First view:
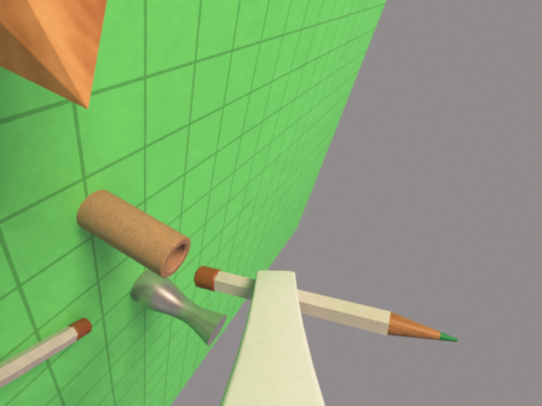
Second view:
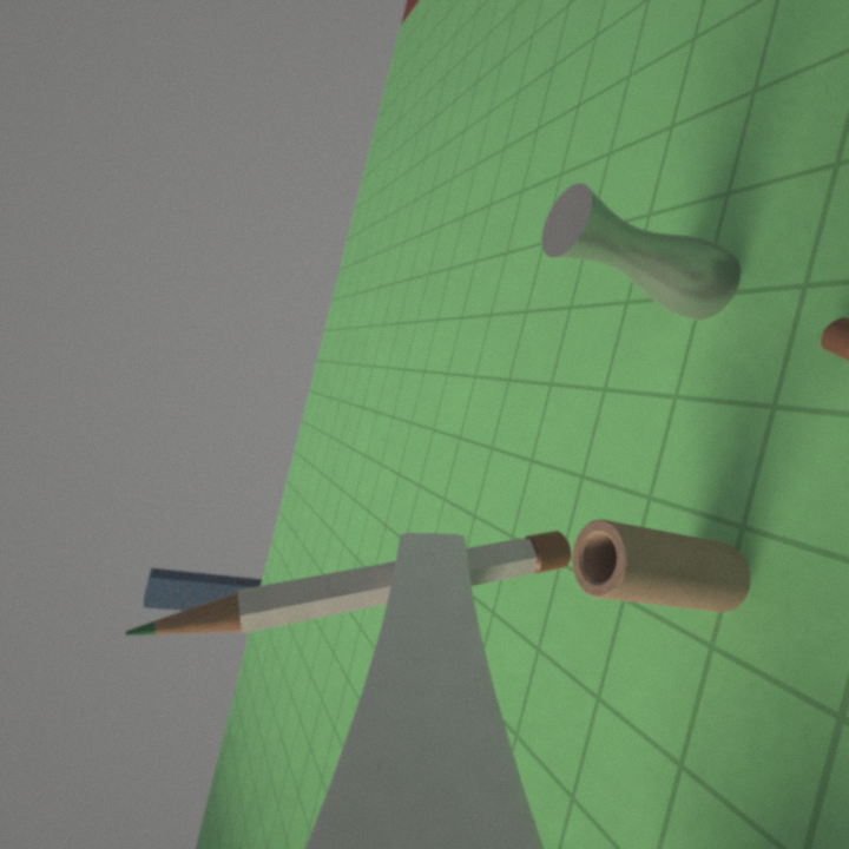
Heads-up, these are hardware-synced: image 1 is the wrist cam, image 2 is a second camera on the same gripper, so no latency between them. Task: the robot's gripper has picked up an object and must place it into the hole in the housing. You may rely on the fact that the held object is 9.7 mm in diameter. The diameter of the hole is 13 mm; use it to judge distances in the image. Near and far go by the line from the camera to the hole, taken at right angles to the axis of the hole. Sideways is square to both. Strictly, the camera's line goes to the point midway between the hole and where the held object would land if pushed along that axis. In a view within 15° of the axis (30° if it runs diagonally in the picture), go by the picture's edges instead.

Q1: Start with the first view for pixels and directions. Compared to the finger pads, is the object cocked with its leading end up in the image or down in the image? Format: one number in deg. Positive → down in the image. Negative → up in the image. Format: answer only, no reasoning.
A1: 0
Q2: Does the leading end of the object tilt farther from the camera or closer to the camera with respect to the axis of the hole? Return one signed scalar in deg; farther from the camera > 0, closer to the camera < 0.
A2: +13
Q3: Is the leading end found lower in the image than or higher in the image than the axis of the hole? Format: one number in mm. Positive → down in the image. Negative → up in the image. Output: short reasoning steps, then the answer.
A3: Leading end at (198, 275), hole at (176, 258)
Gap along the axis ≈ 13.1 mm
Pushed straight in, it lands at (174, 261)
Its miss has a component of 4.0 px down in the image
Scale that way ≈ 2.3 px/mm
Offset = 4.0 / 2.3 = 1.7 mm
So: +1.7
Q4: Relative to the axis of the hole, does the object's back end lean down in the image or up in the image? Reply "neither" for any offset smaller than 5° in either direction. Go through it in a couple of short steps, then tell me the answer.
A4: Leading end at (198, 275)
50 mm back along its center line: (307, 302)
If it were straight, that would be at (298, 335)
The difference has a component of 31.9 px up in the image
At about 2.55 px/mm, that's 31.9 / 2.55 = 12.5 mm
Its back end leans asin(12.5 / 50) = 14° that way, so its leading end points down in the image
So: up
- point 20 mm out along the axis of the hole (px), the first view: (213, 279)
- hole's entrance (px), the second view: (597, 557)
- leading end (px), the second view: (563, 548)
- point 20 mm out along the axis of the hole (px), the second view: (538, 548)
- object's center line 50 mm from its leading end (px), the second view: (376, 584)
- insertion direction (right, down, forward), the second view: [0.88, 0.22, 0.42]
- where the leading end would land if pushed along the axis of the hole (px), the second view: (601, 554)
